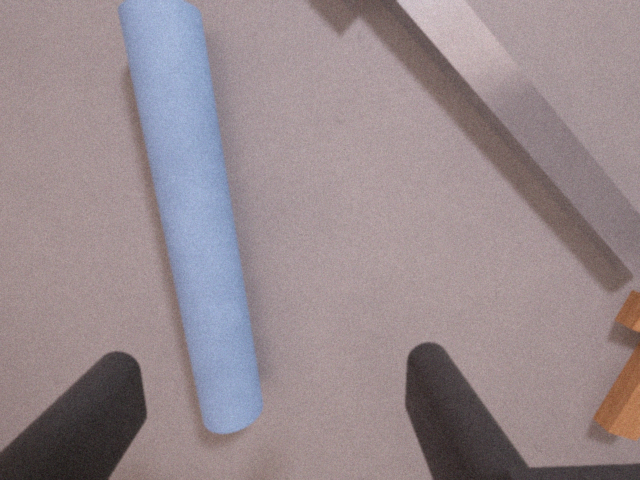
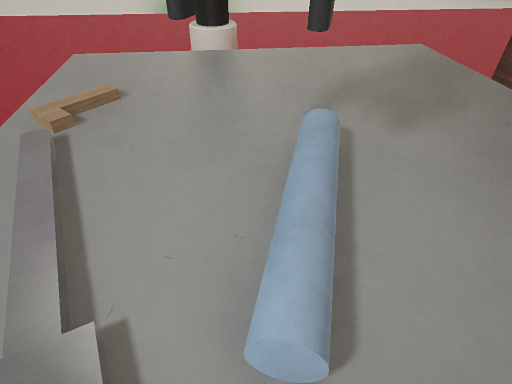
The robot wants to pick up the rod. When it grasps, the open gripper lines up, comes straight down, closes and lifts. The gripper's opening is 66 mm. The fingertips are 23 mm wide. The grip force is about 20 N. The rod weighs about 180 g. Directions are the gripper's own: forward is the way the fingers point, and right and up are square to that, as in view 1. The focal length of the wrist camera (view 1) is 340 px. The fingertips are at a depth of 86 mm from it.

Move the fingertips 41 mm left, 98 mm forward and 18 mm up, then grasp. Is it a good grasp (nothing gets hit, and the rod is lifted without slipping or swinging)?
Yes.

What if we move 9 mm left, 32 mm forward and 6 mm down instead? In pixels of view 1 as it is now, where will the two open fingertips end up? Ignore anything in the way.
(162, 346) and (353, 341)

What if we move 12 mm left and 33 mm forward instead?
(153, 329) and (345, 324)

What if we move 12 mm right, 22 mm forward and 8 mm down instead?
(217, 365) and (421, 359)

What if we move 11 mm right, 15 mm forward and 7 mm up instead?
(203, 334) and (428, 328)

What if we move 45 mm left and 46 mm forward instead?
(81, 314) and (256, 310)
